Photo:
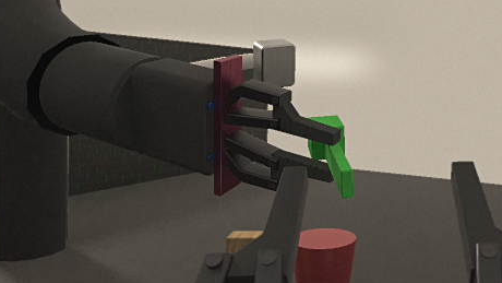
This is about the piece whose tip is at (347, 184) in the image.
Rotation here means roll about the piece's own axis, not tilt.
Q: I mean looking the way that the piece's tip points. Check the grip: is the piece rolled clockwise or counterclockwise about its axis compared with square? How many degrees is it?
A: 5° clockwise
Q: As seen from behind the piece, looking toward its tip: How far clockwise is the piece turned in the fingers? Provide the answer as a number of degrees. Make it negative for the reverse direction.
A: 5
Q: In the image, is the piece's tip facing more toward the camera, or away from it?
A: Toward
